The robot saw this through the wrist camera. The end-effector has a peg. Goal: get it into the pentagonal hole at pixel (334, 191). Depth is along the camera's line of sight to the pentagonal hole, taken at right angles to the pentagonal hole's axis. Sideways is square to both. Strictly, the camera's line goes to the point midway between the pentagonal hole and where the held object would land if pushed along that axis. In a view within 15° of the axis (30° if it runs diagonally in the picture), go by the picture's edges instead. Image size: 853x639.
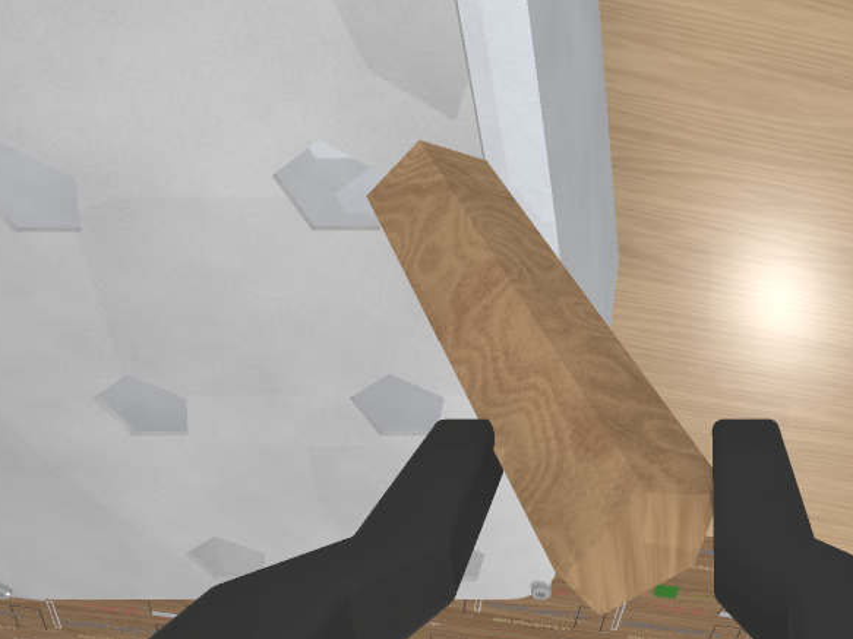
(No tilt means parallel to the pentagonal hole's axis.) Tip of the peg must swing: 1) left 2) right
2
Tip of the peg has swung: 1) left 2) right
1
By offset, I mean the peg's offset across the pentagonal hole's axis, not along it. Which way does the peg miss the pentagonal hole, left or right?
right
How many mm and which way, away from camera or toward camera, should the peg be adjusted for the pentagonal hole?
21.2 mm away from the camera.
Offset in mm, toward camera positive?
21.2 mm
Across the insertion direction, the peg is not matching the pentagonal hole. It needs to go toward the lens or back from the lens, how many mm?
Back from the lens, 21.2 mm.
